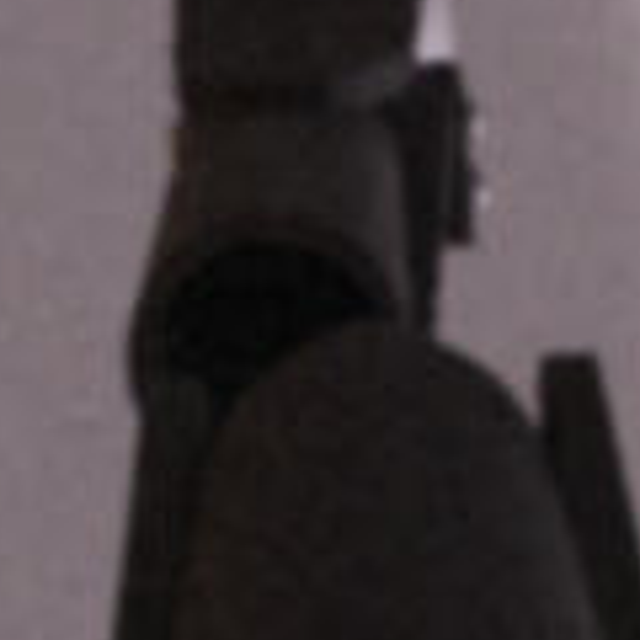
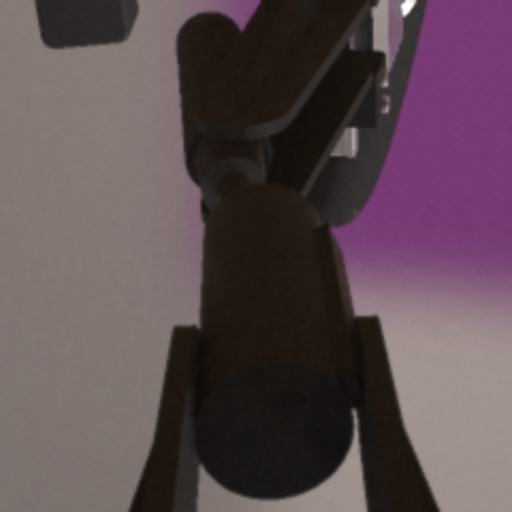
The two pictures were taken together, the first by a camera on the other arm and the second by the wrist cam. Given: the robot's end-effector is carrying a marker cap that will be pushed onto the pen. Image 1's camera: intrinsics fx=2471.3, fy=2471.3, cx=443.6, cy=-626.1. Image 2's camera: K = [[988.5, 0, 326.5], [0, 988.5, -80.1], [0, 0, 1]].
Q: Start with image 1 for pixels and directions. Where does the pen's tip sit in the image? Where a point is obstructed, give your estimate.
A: (372, 394)

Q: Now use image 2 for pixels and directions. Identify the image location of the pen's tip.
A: (237, 211)

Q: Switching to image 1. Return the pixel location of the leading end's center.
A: (268, 356)

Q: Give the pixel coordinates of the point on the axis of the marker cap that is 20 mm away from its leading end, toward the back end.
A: (277, 268)

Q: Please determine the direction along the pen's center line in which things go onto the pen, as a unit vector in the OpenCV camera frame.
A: [0.04, -0.13, -0.99]

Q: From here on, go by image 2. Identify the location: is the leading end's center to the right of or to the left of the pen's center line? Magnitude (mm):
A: right, 3.5 mm

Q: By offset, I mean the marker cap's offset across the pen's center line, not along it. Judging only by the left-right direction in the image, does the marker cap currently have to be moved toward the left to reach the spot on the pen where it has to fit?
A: Yes

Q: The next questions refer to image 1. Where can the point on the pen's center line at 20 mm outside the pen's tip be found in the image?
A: (368, 314)

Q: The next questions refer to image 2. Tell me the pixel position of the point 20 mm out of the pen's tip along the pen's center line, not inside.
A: (247, 270)

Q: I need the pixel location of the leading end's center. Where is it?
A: (262, 235)

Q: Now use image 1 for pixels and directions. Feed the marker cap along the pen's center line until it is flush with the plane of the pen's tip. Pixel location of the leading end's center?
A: (258, 449)

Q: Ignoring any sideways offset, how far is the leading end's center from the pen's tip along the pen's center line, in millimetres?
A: 21.7 mm

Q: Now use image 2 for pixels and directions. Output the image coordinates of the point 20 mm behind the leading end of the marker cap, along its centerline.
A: (267, 309)

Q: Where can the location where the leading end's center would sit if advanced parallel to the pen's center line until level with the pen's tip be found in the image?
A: (250, 175)

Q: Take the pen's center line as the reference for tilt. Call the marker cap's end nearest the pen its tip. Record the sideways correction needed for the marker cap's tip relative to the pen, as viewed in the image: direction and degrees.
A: Left, 4°

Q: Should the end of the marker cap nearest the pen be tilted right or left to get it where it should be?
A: left

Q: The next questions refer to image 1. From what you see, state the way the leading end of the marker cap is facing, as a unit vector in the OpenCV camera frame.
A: [0.04, -0.06, -1.00]

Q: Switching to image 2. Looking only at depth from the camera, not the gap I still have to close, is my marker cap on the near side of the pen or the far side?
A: It's on the near side.

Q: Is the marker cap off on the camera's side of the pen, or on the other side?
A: the camera's side
